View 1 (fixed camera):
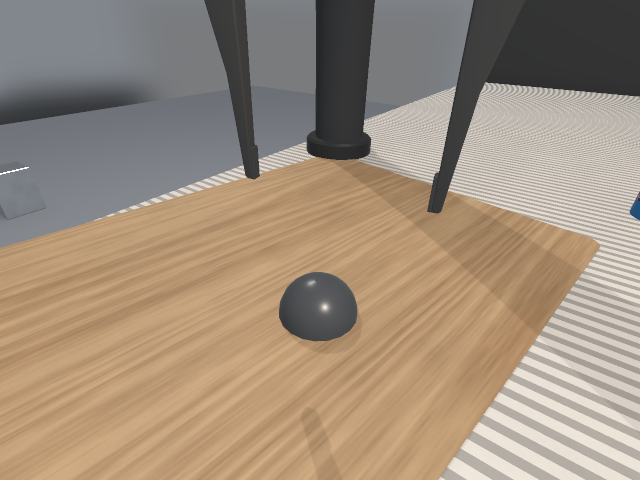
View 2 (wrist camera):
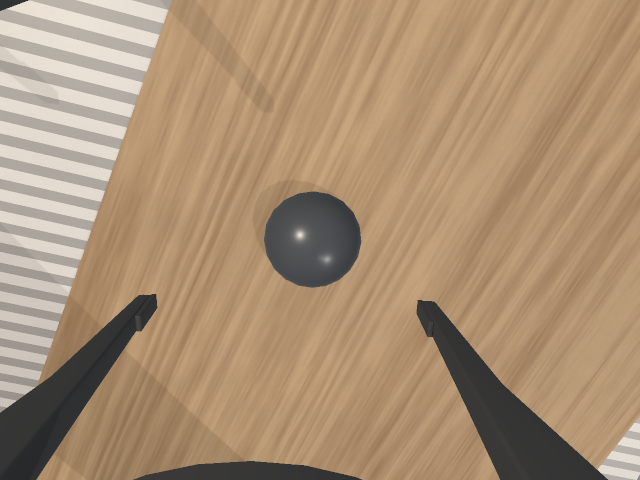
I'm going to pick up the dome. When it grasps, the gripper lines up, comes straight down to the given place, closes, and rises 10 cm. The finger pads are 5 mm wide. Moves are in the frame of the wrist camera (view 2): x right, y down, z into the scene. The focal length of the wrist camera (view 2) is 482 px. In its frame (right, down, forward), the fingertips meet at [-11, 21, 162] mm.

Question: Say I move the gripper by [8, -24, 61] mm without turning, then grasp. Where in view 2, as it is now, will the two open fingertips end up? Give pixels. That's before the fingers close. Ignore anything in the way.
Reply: [219, 232] and [407, 237]

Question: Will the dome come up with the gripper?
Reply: No
